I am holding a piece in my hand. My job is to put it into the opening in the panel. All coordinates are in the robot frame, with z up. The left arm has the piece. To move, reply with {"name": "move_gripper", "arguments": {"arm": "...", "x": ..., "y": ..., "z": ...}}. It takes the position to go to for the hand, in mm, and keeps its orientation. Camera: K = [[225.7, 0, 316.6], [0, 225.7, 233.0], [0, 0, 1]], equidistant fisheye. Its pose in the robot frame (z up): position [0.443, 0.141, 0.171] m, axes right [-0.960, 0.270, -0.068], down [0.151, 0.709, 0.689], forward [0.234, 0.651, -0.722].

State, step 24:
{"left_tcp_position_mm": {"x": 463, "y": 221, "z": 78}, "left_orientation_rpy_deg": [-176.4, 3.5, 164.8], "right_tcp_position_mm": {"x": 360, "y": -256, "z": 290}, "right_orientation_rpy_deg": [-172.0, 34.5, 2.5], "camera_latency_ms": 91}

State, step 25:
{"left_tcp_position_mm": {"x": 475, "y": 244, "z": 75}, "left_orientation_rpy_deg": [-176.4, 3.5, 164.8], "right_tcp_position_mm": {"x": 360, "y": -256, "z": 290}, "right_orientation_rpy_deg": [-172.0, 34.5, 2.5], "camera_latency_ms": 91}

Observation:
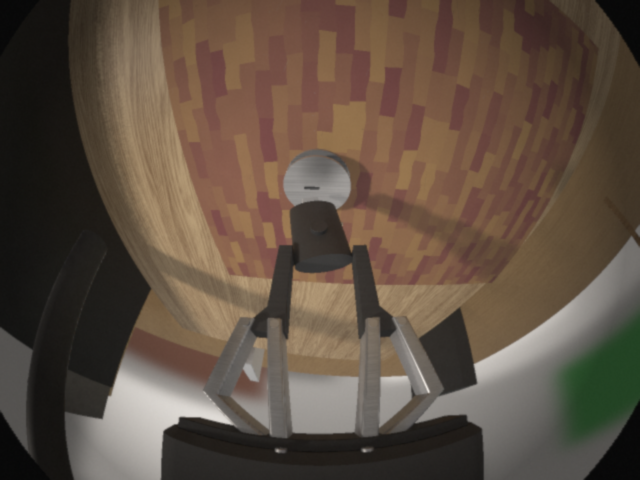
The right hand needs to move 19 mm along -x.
{"name": "move_gripper", "arguments": {"arm": "right", "x": 341, "y": -256, "z": 290}}

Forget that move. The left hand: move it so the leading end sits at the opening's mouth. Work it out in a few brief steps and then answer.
Now at {"x": 475, "y": 244, "z": 75}
Move by {"x": 0, "y": 0, "z": -16}
x: 475 + 0 = 475
y: 244 + 0 = 244
z: 75 - 16 = 59
So: {"name": "move_gripper", "arguments": {"arm": "left", "x": 475, "y": 244, "z": 59}}
